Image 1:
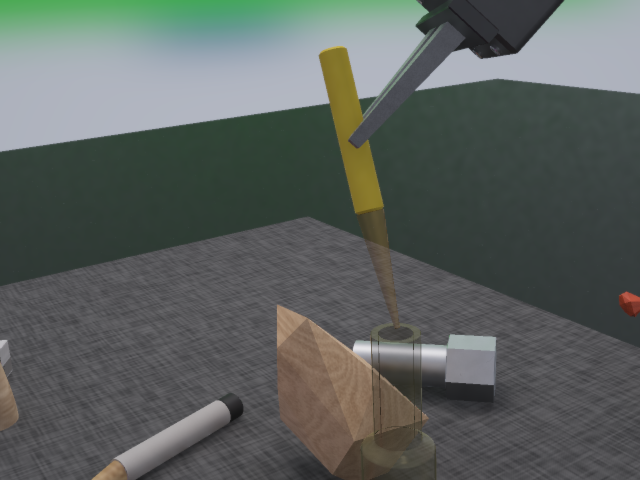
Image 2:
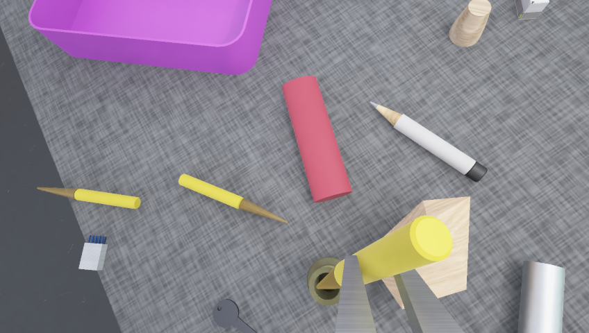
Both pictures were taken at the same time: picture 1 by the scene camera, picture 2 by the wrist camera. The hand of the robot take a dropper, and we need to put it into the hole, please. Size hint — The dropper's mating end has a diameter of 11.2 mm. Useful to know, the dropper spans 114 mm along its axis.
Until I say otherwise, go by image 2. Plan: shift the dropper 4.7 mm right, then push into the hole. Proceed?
No. Tilt the dropper's back end 18° left and 10° down in the image, pivoting on its leading end. Then make that move, and guide it straight in.
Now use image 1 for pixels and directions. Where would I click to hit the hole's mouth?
[395, 333]
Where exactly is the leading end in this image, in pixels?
[397, 328]
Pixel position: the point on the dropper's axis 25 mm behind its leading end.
[382, 266]
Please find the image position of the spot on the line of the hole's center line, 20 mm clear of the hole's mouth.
[394, 286]
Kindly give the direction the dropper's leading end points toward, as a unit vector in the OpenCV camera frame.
[0.23, 0.97, 0.00]
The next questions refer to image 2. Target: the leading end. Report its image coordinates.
[318, 286]
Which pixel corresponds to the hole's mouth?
[327, 286]
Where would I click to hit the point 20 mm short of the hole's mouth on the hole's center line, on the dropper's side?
[325, 289]
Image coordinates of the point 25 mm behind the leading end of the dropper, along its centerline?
[331, 281]
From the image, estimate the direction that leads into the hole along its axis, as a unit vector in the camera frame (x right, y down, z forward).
[0.13, 0.27, 0.95]
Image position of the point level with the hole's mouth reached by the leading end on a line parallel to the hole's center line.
[318, 286]
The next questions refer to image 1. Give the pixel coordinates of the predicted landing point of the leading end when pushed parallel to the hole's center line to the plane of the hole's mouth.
[397, 337]
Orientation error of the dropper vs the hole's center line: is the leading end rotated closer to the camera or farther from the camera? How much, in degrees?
17° closer
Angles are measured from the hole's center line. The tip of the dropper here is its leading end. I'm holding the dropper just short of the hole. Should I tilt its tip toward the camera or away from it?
Away from the camera.
